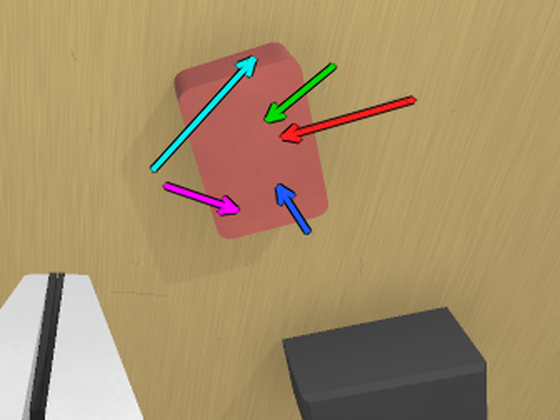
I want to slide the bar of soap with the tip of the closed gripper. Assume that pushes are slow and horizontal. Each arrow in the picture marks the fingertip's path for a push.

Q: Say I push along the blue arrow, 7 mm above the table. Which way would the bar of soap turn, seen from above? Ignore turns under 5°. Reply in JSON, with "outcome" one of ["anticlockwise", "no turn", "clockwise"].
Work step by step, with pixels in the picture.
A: The push goes from (307, 231) to (279, 187).
In the picture, it goes mostly up.
The center of mass is at (251, 144). Projected to the push's height, it's at (248, 139).
The push's line passes through the center of mass.
Pushing up, through the center of mass, slides it with almost no turn.
Answer: {"outcome": "no turn"}
